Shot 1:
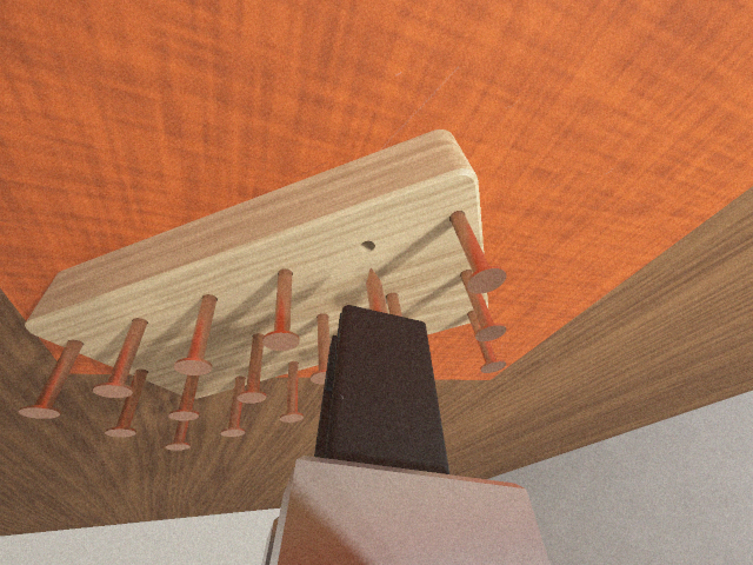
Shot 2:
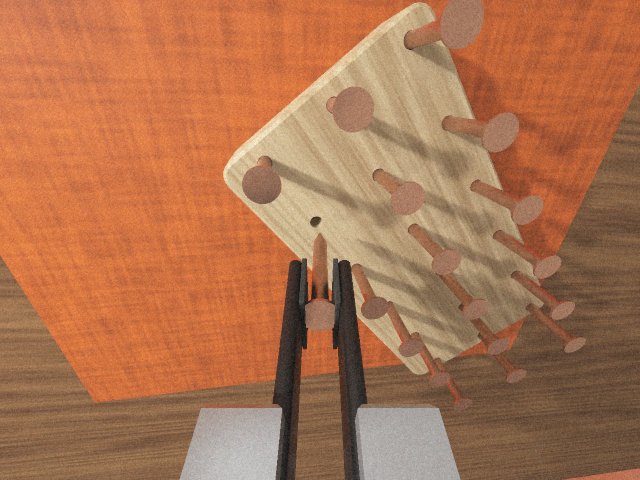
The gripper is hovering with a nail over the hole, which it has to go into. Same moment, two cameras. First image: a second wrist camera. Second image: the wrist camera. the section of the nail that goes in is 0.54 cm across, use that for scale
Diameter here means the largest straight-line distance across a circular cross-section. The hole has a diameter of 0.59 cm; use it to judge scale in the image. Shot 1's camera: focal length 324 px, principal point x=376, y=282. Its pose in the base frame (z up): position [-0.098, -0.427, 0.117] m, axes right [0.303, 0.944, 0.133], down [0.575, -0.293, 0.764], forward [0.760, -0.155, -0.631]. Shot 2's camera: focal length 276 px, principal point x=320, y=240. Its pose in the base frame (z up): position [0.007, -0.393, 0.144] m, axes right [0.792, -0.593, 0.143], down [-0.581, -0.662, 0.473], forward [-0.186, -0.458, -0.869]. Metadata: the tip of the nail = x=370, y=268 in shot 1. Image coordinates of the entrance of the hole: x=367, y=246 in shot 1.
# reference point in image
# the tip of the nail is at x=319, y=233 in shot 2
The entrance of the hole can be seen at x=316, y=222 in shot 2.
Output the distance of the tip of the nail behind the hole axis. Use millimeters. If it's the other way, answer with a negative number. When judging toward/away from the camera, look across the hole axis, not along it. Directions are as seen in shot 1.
0.0
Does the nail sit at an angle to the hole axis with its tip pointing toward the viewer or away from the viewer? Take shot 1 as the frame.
away
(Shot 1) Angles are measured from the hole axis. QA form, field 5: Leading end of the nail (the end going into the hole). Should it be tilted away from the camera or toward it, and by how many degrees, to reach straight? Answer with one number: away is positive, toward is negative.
-9°
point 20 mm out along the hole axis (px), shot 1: x=374, y=287
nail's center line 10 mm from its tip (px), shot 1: x=374, y=287
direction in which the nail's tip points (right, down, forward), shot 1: [-0.13, -0.66, 0.74]
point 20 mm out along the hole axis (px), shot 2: x=322, y=242
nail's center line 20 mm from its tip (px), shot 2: x=319, y=261
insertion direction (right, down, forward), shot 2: [-0.14, -0.47, 0.87]
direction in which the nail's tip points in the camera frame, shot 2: [0.00, -0.52, 0.85]
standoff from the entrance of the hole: 11.4 mm
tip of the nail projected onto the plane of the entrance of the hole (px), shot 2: x=316, y=222
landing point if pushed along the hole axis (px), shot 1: x=367, y=246
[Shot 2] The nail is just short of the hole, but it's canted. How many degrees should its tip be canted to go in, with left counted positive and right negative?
+9°
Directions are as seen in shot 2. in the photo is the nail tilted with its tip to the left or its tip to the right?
right
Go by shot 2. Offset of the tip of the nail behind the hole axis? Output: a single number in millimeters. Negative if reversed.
0.1
